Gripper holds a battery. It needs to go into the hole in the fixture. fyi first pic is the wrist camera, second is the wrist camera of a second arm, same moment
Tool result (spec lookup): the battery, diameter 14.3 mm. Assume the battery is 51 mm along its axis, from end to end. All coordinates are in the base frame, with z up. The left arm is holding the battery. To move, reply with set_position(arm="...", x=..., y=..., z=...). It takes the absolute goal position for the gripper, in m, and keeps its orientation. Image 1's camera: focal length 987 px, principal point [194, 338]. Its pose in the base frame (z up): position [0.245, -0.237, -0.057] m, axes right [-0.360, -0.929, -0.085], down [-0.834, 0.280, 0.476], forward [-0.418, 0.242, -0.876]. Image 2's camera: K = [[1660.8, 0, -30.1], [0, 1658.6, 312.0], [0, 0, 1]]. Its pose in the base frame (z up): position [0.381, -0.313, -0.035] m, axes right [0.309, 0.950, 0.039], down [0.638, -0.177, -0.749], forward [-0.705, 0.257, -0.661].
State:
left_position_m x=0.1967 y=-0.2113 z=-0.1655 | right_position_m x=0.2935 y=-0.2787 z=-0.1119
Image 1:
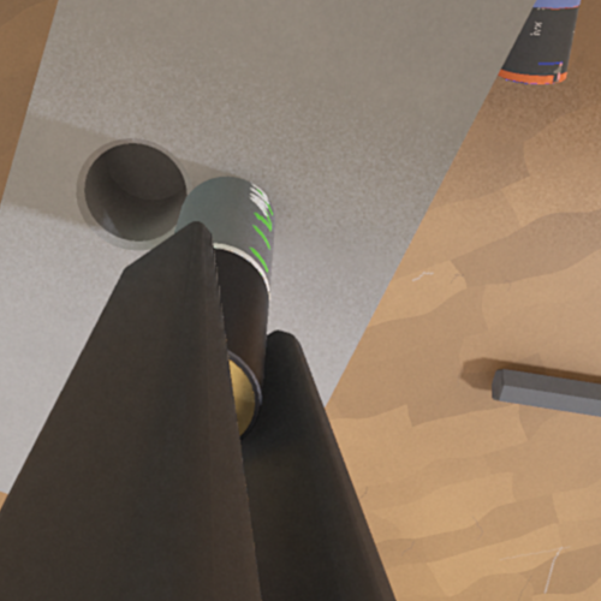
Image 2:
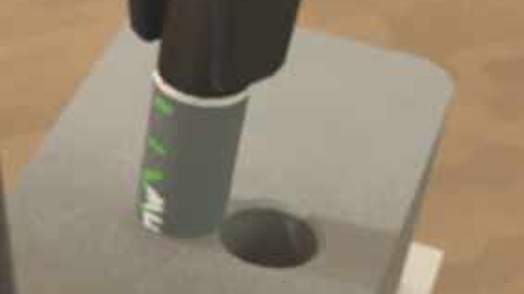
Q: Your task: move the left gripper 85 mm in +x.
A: set_position(arm="left", x=0.2817, y=-0.2113, z=-0.1655)
